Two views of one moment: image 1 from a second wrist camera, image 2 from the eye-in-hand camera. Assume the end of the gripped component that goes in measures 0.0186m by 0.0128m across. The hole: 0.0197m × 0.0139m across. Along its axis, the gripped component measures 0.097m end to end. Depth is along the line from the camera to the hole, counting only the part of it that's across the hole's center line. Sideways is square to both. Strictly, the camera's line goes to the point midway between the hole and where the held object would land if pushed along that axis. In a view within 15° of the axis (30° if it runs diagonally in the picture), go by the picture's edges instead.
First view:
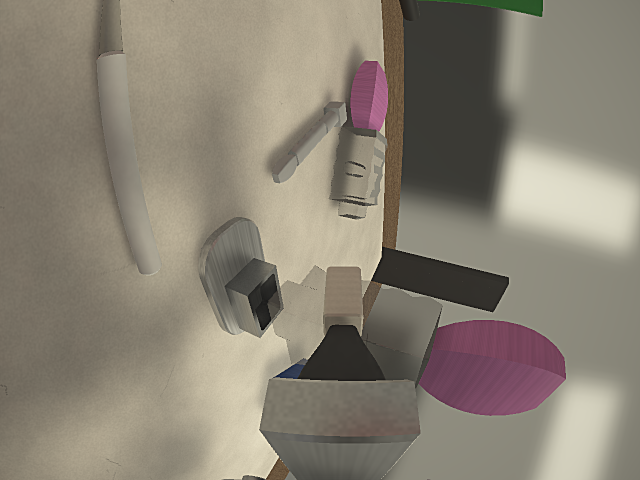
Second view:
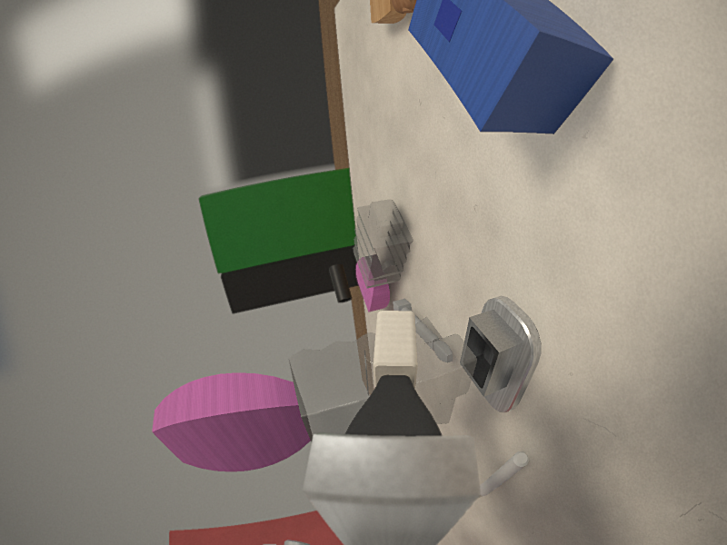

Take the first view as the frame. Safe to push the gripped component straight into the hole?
Yes. It's lined up and straight, so slide it straight in.

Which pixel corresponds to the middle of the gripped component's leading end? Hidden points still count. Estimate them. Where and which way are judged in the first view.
(280, 308)

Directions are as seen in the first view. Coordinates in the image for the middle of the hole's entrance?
(267, 303)

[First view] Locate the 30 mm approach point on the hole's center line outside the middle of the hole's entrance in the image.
(343, 330)

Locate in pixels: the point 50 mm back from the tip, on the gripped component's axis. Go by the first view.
(417, 354)

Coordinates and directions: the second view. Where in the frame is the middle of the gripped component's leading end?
(463, 363)

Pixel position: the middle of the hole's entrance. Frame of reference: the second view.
(477, 358)

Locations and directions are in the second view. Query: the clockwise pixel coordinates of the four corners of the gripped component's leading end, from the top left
(457, 333), (477, 358), (467, 392), (450, 368)

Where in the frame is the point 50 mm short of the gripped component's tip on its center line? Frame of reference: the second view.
(313, 410)

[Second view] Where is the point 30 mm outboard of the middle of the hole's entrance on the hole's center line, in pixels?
(394, 387)

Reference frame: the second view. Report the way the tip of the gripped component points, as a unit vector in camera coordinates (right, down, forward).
[0.94, -0.21, 0.25]

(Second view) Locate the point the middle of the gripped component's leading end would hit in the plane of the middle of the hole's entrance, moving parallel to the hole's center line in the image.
(477, 358)

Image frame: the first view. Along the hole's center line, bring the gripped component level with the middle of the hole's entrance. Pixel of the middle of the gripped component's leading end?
(267, 303)
